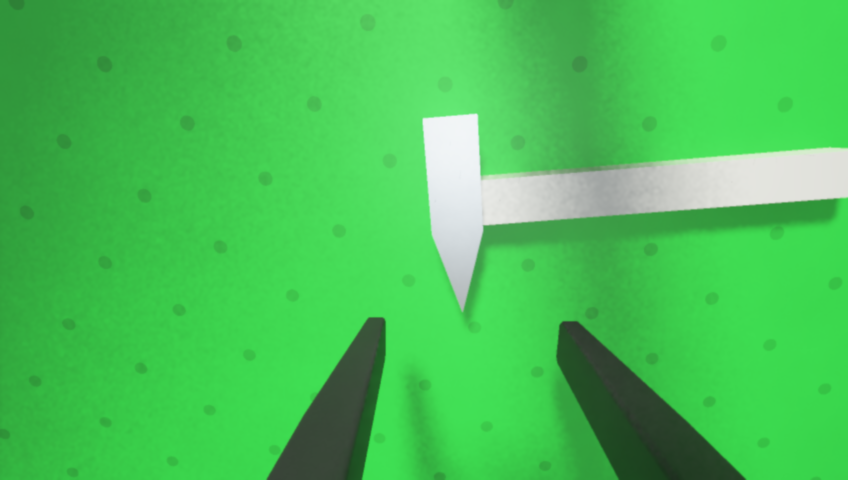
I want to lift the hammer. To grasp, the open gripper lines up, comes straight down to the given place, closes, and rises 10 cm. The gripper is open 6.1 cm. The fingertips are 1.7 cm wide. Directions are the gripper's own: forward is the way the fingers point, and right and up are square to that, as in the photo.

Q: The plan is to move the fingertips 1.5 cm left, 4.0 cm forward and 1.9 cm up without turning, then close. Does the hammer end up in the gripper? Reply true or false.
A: true
